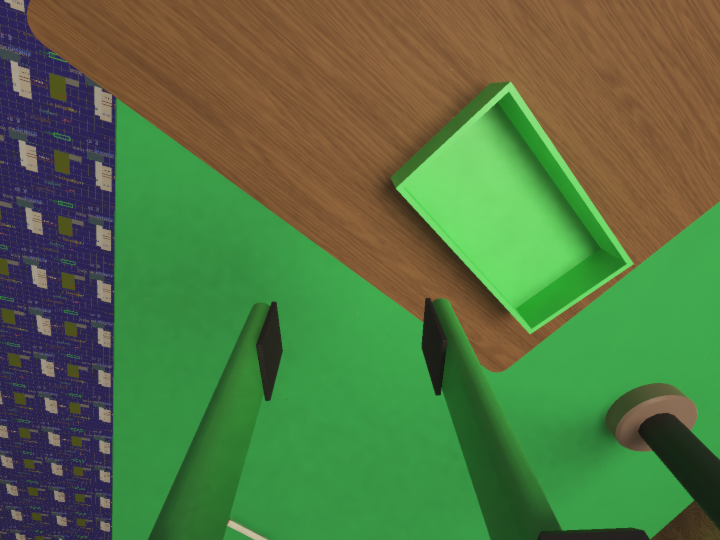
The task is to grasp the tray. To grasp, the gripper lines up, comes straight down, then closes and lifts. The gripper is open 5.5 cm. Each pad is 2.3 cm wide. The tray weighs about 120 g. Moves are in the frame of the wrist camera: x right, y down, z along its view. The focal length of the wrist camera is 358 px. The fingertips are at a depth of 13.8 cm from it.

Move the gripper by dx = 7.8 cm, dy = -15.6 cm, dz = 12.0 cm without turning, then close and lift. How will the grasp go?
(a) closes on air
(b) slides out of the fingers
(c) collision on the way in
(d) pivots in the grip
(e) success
c

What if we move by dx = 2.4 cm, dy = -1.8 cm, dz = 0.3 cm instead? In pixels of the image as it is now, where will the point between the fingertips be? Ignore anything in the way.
(413, 278)

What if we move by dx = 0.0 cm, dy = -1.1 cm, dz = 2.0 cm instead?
(352, 293)

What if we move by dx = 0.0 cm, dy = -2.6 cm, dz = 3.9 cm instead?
(353, 259)

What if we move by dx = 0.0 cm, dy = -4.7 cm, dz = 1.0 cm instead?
(352, 206)
